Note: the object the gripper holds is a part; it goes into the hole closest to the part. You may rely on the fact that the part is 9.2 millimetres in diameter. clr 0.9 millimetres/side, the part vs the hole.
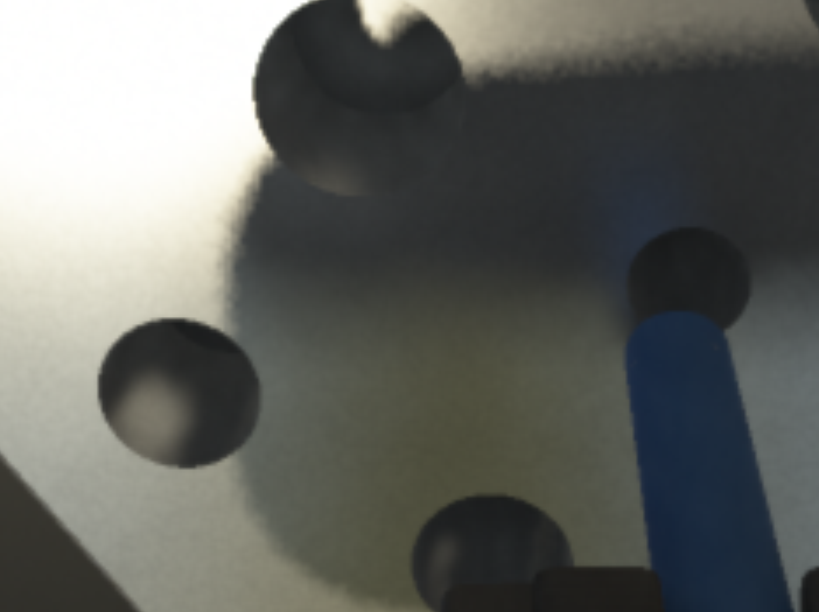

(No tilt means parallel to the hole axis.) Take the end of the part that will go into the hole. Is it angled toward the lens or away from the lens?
Toward the lens
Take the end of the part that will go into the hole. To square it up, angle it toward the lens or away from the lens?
Away from the lens
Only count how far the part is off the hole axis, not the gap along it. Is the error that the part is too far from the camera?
Yes
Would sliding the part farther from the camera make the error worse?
Yes
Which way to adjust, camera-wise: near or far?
Near.
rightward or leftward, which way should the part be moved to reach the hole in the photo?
rightward
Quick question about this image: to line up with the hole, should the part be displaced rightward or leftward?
It should be displaced rightward.
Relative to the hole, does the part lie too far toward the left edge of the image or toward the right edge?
It lies too far toward the left edge.
